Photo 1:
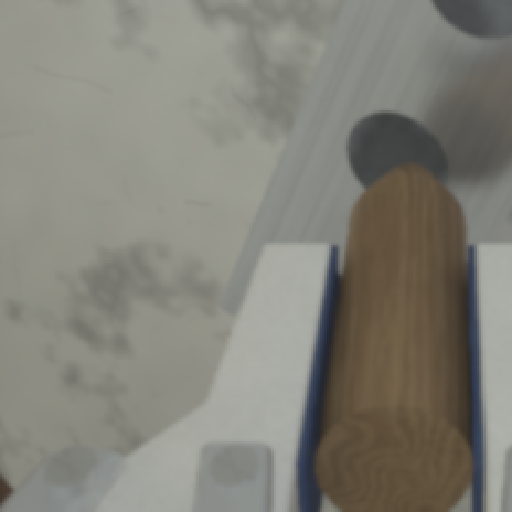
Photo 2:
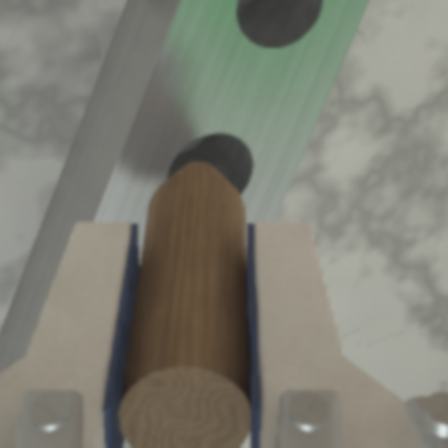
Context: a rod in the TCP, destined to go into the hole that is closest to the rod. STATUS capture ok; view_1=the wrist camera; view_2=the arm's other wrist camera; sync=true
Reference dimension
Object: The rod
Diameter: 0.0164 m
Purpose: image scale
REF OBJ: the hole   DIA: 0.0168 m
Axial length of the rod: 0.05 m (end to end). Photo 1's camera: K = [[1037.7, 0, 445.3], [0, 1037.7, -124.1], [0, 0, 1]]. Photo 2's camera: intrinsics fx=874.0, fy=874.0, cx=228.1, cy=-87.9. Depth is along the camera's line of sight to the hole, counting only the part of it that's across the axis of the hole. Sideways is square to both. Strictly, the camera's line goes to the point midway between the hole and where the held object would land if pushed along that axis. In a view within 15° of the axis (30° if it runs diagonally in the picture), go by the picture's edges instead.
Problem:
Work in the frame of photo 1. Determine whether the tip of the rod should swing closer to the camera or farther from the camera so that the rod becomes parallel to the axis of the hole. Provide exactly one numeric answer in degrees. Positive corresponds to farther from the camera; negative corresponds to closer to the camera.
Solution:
-11

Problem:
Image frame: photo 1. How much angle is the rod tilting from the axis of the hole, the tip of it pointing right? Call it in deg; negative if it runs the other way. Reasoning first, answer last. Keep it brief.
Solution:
Tip at (409, 184)
30 mm back along its center line: (401, 330)
If it were straight, that would be at (318, 319)
The difference has a component of 74.3 px right
At about 8.29 px/mm, that's 74.3 / 8.29 = 9.0 mm
Its tail end leans asin(9.0 / 30) = 17° that way, so its tip points left
Final answer: -17

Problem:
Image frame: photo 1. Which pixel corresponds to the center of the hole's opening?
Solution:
(396, 161)

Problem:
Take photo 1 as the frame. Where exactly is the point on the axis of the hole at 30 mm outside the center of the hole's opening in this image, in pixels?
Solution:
(304, 288)

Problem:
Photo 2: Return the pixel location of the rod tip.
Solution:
(198, 178)

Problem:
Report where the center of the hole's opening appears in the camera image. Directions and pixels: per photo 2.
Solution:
(210, 174)

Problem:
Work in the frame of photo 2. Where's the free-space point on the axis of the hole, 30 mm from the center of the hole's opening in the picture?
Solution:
(276, 283)

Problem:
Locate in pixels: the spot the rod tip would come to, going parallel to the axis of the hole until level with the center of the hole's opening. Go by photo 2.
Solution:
(193, 170)

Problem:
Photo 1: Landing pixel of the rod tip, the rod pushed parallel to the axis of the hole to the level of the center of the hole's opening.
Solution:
(416, 174)

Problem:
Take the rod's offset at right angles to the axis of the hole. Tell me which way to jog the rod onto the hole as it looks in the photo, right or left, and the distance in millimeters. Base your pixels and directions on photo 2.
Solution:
Right, 2.3 millimeters
